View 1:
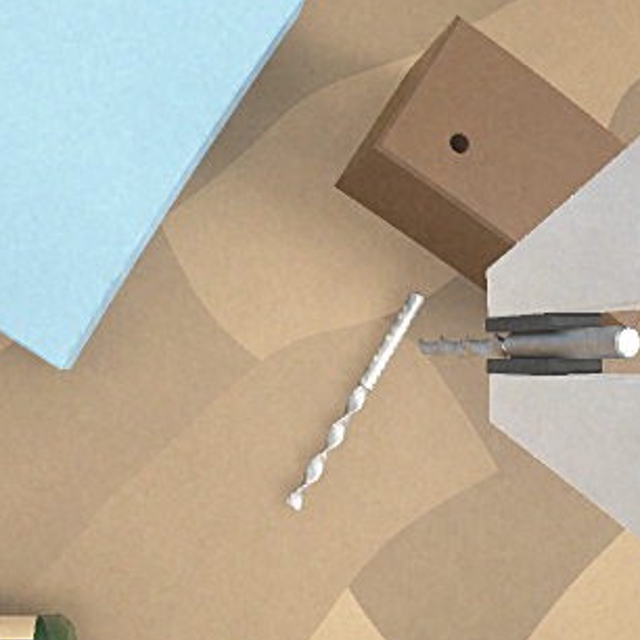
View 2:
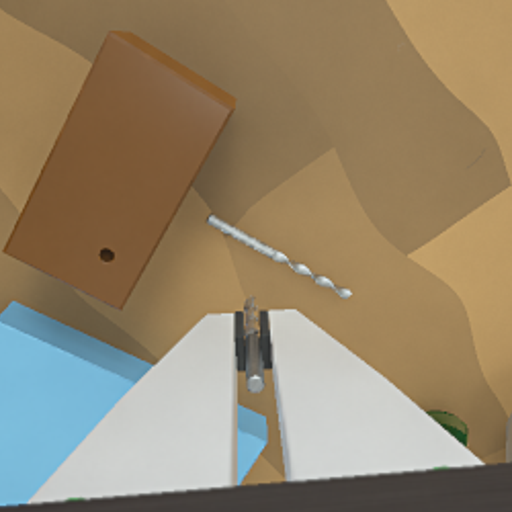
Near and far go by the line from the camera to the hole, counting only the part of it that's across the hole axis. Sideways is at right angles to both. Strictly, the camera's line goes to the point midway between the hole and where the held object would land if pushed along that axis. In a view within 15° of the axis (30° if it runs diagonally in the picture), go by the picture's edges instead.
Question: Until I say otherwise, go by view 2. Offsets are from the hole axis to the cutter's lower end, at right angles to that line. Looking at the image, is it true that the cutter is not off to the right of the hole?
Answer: No
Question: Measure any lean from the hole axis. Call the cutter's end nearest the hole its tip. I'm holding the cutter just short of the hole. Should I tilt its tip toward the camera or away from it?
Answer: Toward the camera.
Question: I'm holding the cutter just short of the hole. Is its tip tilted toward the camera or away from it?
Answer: Away from the camera.
